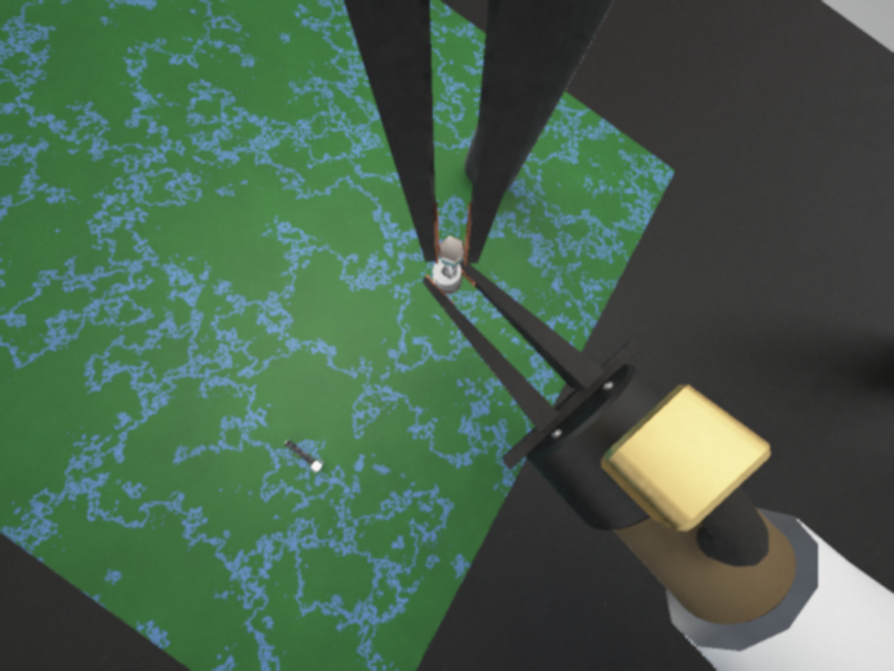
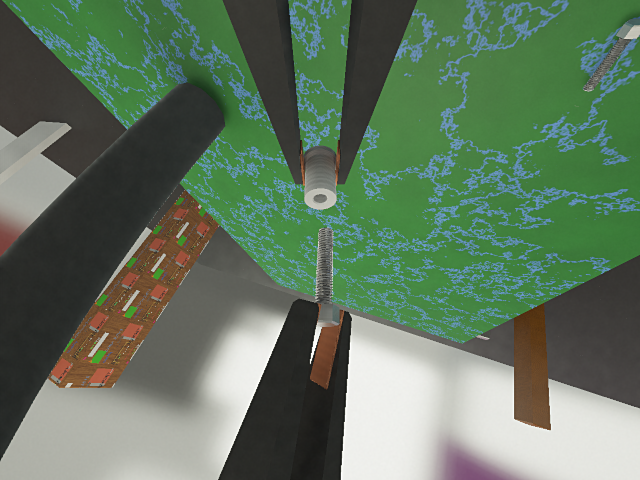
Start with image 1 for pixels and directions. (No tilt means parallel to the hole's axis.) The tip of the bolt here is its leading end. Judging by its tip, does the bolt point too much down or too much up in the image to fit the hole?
down
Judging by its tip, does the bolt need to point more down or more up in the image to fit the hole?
up
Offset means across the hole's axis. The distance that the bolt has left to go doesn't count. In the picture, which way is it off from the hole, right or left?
right
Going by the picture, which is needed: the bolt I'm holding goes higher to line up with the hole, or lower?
higher
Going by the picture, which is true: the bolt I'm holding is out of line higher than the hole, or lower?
lower
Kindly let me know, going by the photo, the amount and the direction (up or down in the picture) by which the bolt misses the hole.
Down, 5 mm
